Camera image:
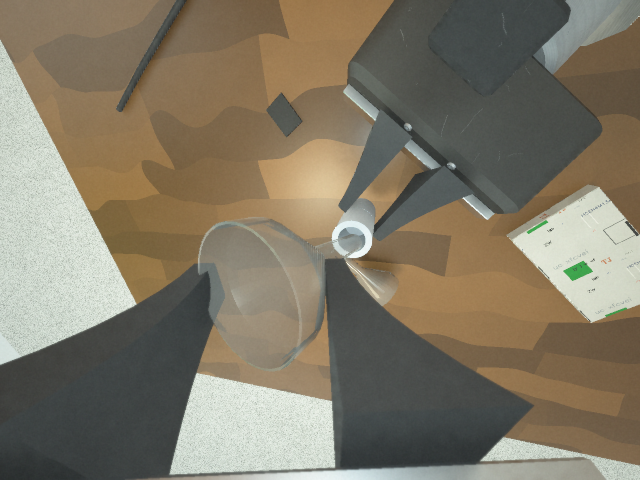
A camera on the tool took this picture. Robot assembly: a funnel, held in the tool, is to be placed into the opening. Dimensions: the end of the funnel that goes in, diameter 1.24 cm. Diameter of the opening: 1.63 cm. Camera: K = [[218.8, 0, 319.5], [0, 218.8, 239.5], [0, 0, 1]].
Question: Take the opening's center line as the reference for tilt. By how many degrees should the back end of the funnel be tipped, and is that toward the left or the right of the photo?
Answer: 20°, toward the right.
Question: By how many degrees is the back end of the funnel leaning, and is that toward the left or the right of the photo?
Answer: 20°, toward the left.
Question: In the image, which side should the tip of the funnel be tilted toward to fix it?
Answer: Left
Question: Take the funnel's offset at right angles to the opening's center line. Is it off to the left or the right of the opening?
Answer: right
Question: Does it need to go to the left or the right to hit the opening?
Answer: left
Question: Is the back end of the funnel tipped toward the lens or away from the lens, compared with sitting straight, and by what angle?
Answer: Toward the lens, 4°
